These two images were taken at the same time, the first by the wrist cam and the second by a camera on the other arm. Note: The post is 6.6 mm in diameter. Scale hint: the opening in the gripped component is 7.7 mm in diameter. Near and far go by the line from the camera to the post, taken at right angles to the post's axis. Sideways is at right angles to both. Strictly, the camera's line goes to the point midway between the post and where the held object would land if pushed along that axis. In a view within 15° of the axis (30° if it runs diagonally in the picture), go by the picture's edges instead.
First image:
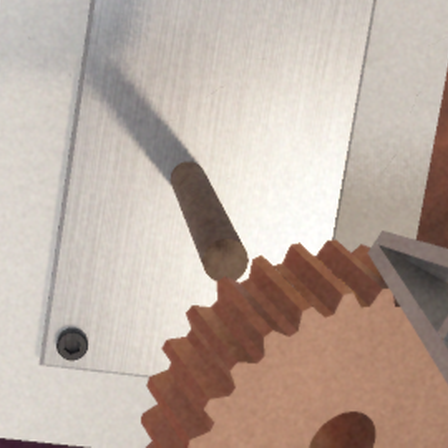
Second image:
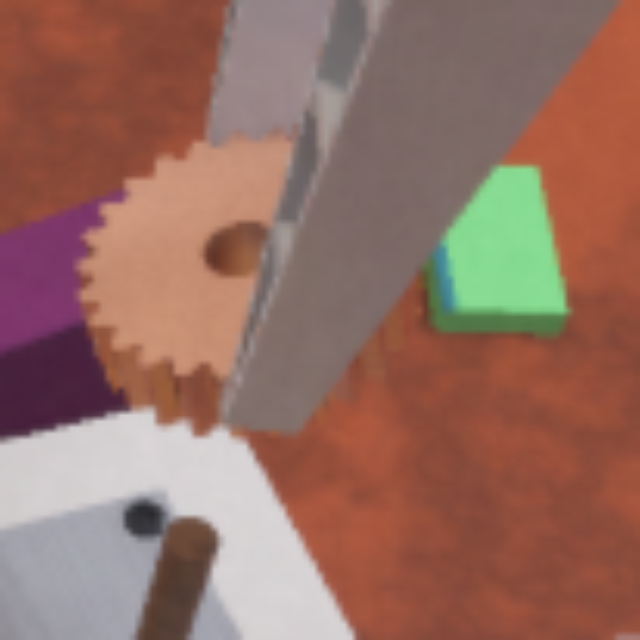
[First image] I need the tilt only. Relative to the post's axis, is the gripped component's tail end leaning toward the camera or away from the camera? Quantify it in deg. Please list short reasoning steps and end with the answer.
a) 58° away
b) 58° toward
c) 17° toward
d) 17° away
Leading end at (291, 385)
10 mm back along its center line: (341, 444)
If it were straight, that would be at (313, 430)
The difference has a component of 27.9 px away from the camera
At about 9.58 px/mm, that's 27.9 / 9.58 = 2.9 mm
Its tail end leans asin(2.9 / 10) = 17° that way, so its leading end points toward the camera
Answer: d

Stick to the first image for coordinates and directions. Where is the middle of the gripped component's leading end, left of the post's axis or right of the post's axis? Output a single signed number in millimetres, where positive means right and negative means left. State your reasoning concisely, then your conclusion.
Leading end at (291, 385), post at (225, 261)
Gap along the axis ≈ 40.9 mm
Pushed straight on, it lands at (232, 260)
Its miss has a component of 6.1 px right
Scale that way ≈ 7.03 px/mm
Offset = 6.1 / 7.03 = 0.9 mm
Answer: 0.9

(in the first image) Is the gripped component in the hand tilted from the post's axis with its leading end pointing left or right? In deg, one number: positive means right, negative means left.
-11
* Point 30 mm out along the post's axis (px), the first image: (264, 345)
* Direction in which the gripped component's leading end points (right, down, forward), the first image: [-0.36, -0.30, 0.88]
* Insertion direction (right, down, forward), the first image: [-0.06, -0.13, 0.99]
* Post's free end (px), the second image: (192, 538)
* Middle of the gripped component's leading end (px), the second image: (255, 313)
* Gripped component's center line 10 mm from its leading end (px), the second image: (240, 250)
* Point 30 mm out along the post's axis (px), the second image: (242, 376)
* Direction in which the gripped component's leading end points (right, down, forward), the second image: [0.31, 0.53, 0.79]
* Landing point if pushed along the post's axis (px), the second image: (185, 541)
